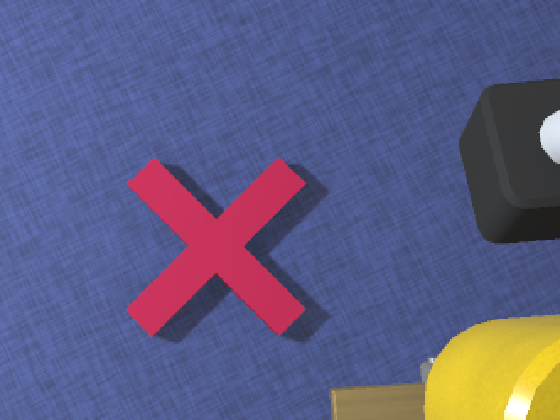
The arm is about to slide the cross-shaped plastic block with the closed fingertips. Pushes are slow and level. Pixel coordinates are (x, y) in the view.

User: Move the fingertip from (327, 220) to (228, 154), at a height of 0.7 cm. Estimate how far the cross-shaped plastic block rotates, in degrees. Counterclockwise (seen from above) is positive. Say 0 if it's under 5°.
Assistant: 40
